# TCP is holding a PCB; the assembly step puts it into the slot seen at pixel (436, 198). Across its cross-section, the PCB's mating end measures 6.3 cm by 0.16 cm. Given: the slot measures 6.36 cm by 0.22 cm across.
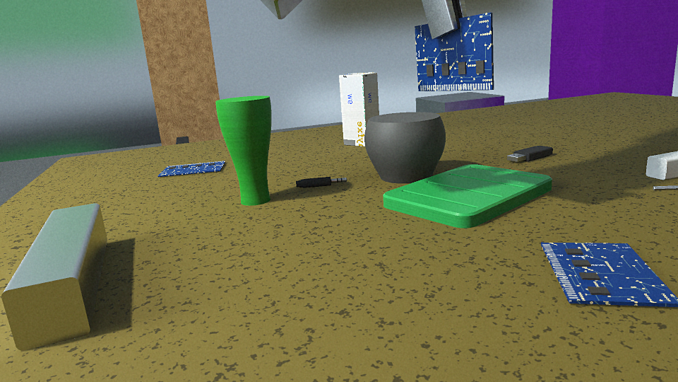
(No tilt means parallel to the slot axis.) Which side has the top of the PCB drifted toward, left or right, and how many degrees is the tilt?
Left, 2°
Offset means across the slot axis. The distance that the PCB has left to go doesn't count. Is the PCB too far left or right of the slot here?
right
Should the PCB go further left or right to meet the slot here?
left
